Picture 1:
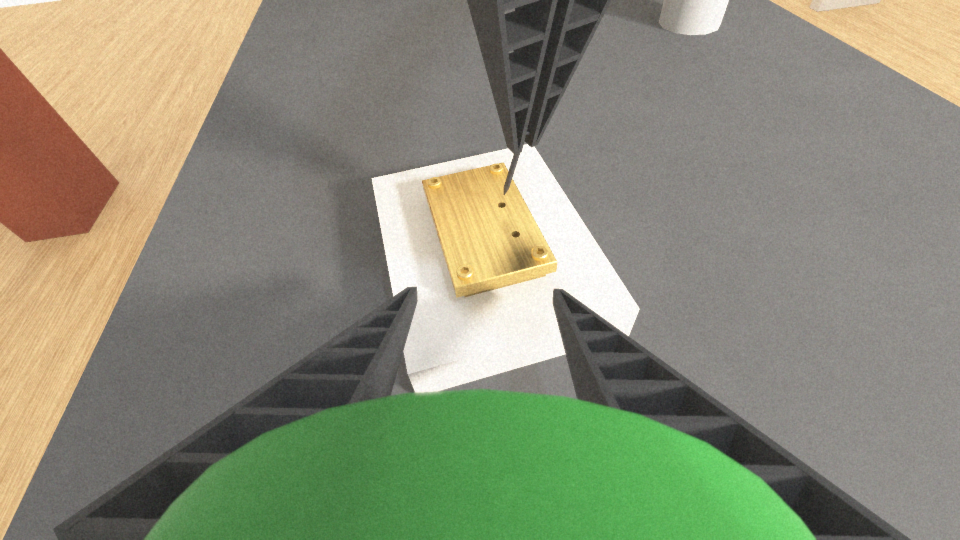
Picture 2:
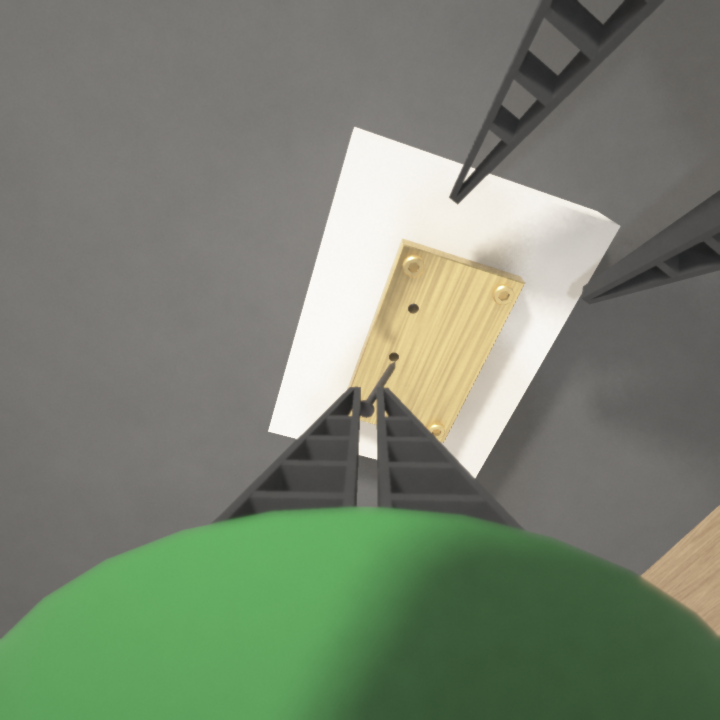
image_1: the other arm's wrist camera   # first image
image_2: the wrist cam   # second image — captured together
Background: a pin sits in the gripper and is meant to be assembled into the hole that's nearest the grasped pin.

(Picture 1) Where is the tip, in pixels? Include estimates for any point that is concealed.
[504, 195]
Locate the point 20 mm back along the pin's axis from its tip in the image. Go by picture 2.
[376, 391]
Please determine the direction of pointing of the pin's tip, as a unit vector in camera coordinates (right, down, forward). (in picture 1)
[-0.22, 0.74, 0.63]
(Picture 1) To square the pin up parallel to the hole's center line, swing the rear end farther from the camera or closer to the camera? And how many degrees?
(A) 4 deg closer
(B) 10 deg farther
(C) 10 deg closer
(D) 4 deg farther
C
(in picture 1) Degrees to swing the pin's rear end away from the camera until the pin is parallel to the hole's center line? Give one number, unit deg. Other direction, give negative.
-10
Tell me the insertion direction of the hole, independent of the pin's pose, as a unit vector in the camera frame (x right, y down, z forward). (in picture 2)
[0.02, -0.50, 0.87]
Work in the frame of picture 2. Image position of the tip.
[395, 362]
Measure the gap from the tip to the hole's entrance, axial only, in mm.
7.2
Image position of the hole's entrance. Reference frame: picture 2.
[393, 357]
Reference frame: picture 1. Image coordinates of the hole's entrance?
[501, 205]
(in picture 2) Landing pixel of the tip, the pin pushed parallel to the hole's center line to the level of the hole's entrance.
[394, 351]
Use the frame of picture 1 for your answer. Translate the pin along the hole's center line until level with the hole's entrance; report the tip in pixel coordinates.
[504, 207]
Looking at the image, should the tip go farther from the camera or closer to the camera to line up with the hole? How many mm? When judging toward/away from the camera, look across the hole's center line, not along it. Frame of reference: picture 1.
1.7 mm farther
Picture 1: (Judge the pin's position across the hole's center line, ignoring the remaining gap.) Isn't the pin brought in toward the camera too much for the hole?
Yes
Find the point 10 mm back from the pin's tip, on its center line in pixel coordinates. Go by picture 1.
[510, 175]
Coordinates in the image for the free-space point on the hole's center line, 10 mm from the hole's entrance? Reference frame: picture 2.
[395, 371]
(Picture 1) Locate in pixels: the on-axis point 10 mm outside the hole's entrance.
[501, 187]
